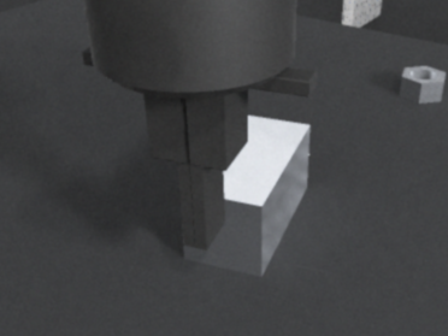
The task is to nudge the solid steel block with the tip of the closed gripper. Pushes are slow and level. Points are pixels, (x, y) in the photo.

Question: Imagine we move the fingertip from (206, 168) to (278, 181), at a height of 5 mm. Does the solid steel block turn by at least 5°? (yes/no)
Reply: yes
